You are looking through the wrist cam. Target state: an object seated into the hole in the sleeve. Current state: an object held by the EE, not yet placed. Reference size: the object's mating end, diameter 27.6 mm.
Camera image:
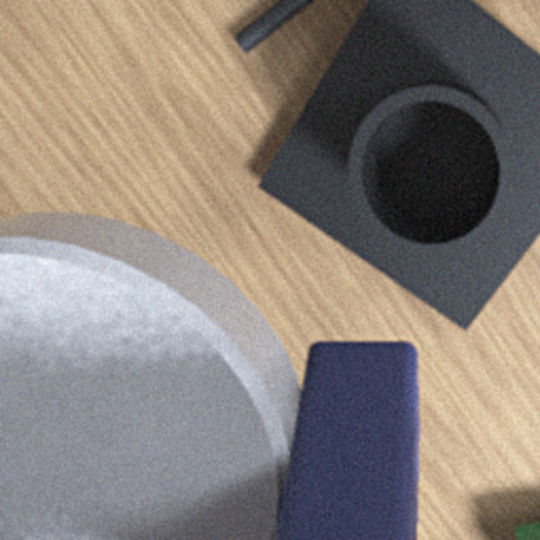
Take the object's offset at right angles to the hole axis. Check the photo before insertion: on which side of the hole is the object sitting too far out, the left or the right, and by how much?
The left, 27 mm
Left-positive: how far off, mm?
27 mm
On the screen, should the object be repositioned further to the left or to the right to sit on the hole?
It should be repositioned further to the right.
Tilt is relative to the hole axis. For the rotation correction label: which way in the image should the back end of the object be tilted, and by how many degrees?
Left, 2°
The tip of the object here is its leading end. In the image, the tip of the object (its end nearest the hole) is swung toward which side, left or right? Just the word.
left
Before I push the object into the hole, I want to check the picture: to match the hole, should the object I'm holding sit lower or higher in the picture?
higher
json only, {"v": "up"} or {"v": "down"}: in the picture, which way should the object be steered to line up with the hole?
{"v": "up"}
